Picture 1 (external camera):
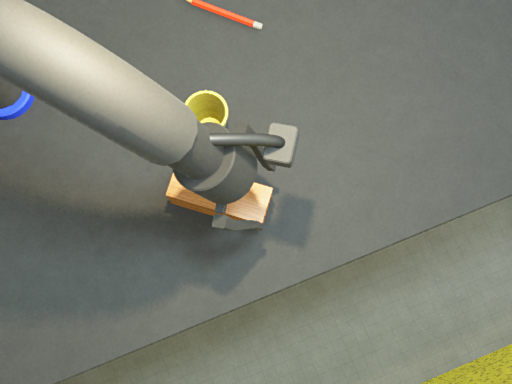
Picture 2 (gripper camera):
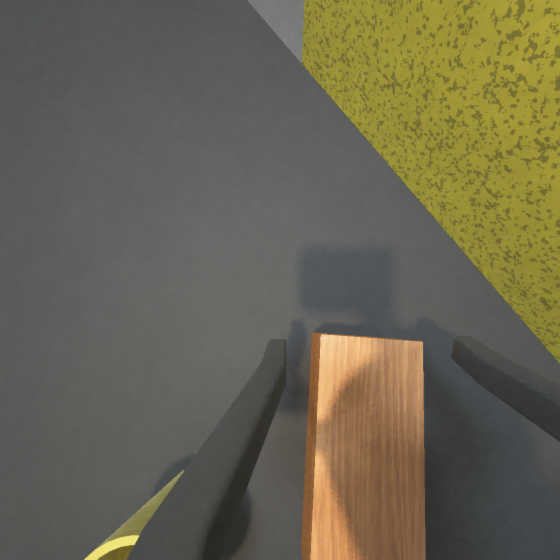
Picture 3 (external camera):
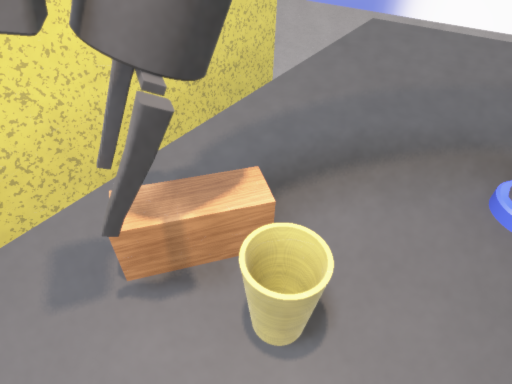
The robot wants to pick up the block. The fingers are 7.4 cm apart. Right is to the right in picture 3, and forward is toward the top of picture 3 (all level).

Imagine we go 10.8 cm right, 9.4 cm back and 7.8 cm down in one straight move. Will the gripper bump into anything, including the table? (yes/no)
yes
